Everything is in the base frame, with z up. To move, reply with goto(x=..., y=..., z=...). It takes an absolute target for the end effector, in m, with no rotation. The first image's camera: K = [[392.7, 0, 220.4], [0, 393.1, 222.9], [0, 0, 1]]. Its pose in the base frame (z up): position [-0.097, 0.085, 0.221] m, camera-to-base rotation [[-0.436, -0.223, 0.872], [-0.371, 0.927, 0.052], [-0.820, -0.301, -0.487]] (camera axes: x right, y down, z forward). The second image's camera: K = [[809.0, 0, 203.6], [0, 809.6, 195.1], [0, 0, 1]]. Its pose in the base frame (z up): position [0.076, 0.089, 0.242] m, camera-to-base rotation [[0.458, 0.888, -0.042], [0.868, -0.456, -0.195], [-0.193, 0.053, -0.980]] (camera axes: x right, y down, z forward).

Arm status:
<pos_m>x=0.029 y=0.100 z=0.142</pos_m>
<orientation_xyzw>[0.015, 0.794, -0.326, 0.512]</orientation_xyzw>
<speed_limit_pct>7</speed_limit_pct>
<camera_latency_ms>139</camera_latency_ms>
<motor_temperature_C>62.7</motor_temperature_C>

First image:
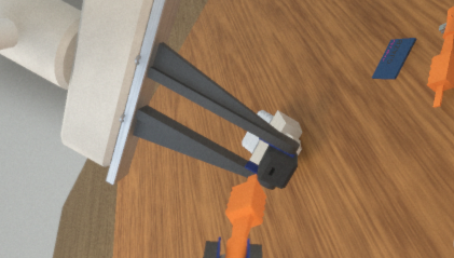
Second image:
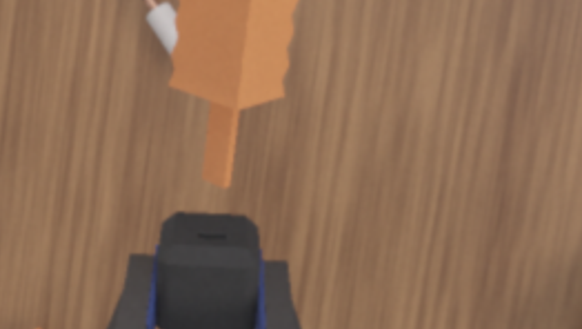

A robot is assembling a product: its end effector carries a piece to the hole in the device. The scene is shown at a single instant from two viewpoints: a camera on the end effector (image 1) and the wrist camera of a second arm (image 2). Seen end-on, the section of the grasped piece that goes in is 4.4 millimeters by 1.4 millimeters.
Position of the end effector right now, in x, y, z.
x=0.029 y=0.100 z=0.142
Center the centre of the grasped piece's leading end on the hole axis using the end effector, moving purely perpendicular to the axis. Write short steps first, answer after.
Now at x=0.029 y=0.100 z=0.142
Move by x=-0.004 y=0.001 z=-0.009
x: 0.029 - 0.004 = 0.025
y: 0.100 + 0.001 = 0.101
z: 0.142 - 0.009 = 0.133
Answer: goto(x=0.025, y=0.101, z=0.133)
